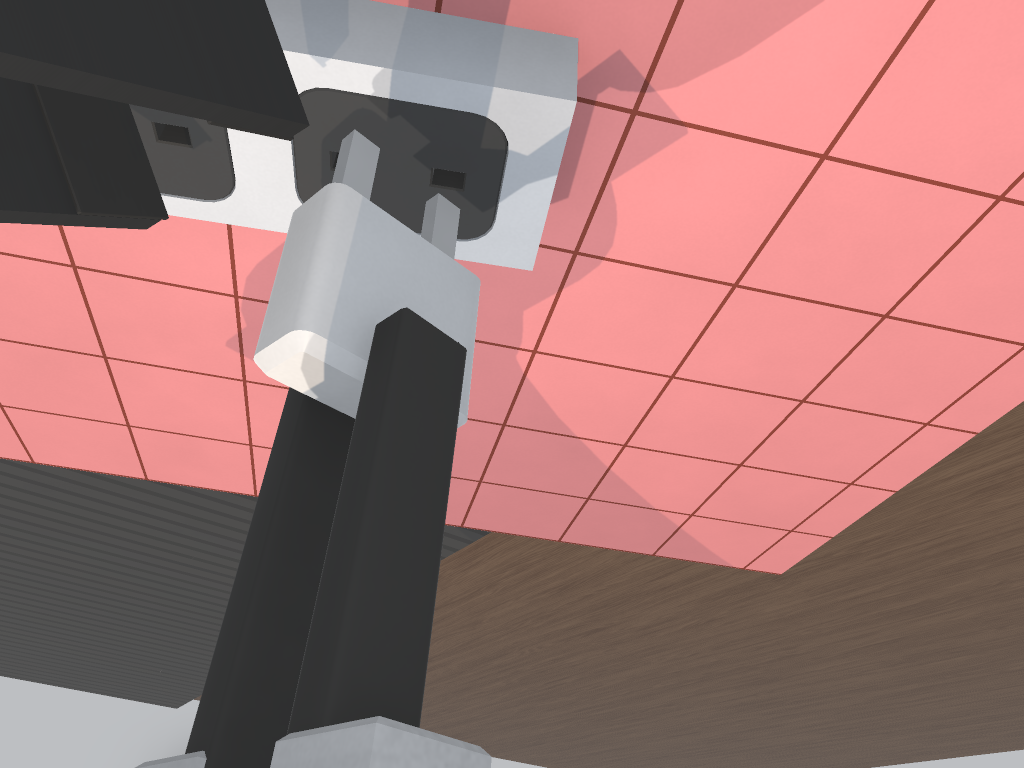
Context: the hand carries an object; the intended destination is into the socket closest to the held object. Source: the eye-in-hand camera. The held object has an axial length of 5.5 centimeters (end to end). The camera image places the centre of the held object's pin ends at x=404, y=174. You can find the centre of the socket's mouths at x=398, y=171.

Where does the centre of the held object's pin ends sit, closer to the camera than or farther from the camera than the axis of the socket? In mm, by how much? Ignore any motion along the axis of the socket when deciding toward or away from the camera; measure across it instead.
closer, 8 mm
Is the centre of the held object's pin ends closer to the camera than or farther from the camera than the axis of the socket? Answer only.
closer
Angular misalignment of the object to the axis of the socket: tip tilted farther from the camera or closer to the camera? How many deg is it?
closer, 3 degrees
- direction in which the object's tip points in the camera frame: [0.05, -0.85, 0.52]
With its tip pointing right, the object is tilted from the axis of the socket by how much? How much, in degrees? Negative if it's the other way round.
-1
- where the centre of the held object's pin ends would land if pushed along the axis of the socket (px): x=410, y=145
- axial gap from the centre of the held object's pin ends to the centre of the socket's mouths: 9 mm
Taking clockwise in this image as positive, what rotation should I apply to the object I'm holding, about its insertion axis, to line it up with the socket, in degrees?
-38°
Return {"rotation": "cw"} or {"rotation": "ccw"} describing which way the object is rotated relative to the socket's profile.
{"rotation": "cw"}
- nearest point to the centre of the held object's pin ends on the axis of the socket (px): x=392, y=200
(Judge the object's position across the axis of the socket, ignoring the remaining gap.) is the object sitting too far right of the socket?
yes
